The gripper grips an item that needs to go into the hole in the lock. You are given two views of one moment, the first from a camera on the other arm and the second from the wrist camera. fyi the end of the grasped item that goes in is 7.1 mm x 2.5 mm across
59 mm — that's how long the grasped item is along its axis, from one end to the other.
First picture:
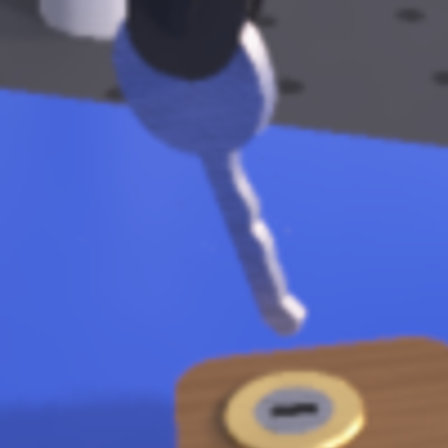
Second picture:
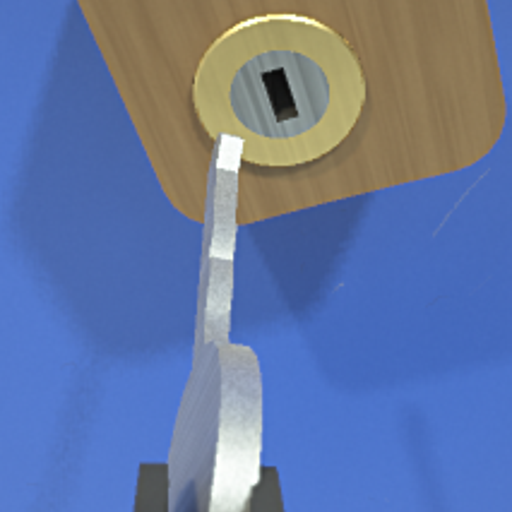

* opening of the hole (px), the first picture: (293, 410)
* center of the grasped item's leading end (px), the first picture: (290, 332)
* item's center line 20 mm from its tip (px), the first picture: (249, 224)
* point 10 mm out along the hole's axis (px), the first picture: (289, 359)
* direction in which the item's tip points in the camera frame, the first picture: [0.32, 0.90, 0.29]
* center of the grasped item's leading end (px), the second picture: (226, 139)
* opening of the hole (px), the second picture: (280, 95)
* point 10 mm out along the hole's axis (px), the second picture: (285, 128)
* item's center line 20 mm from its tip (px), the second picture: (218, 265)
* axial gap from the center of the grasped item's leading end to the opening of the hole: 10.3 mm
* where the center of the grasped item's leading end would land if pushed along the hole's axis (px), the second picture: (225, 104)
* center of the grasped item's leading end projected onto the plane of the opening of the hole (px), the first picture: (295, 384)
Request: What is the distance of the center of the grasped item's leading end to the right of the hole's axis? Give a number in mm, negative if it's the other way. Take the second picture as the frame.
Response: -7.2
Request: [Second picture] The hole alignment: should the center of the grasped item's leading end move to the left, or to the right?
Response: right
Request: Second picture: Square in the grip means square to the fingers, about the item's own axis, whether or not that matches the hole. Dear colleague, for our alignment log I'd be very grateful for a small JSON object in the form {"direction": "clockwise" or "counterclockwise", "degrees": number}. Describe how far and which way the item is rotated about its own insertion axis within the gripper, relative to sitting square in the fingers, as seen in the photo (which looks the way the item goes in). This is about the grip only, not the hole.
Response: {"direction": "clockwise", "degrees": 12}
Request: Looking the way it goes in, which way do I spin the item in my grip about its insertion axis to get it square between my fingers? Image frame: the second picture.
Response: Counterclockwise
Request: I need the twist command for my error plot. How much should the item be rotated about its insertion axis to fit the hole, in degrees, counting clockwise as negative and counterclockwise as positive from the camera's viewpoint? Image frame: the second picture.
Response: 33°
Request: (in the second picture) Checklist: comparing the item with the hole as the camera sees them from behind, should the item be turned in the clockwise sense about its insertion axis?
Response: No
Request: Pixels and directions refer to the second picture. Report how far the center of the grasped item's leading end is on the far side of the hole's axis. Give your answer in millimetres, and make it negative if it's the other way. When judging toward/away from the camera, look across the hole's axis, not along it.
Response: +0.7
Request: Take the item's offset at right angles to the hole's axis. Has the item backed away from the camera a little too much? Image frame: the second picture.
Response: Yes
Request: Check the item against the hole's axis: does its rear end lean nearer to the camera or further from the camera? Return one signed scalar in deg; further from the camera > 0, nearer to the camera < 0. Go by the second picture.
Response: +16
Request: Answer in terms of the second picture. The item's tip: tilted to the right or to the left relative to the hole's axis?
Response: right
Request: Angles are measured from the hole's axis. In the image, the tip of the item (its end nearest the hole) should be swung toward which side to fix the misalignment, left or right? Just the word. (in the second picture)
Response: left
